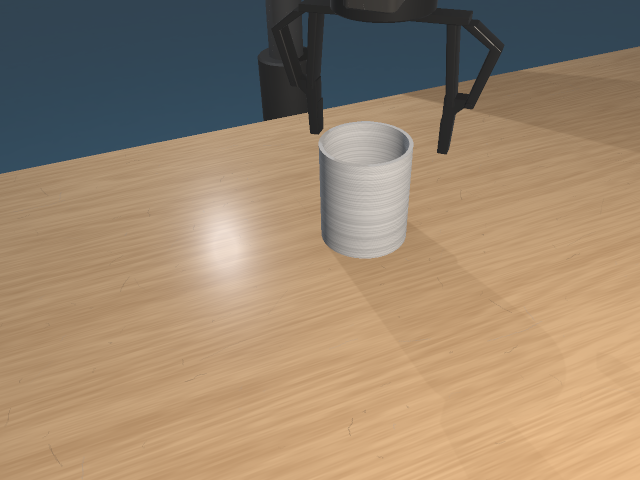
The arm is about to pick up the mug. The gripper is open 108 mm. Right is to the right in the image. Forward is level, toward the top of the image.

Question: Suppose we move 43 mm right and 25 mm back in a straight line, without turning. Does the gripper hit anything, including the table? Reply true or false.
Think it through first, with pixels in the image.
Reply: Path of the gripper's tip: (377, 140) to (431, 153)
Height above the table: 94 mm to 94 mm
After 7 mm, a finger hits the mug at (325, 133).
Answer: true
